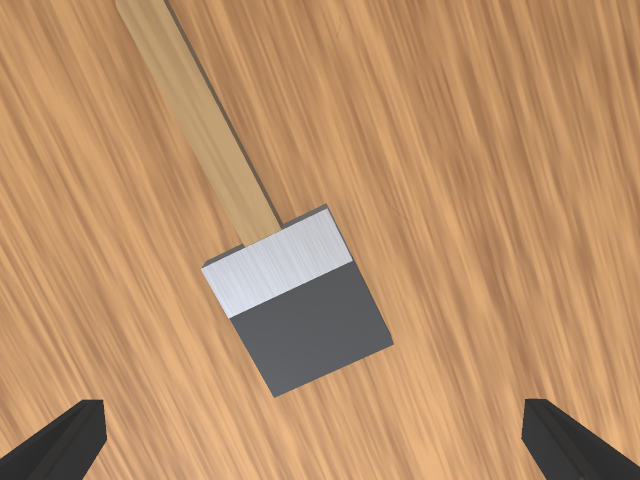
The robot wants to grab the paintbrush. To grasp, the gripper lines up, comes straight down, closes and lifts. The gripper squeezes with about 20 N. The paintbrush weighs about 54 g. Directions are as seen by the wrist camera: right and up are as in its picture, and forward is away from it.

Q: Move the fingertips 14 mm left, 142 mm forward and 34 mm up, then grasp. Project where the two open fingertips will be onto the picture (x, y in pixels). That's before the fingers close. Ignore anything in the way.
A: (197, 239) and (374, 239)

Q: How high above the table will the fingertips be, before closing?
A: 7 mm

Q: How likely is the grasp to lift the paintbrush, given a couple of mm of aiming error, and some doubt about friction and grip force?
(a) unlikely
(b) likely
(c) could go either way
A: b
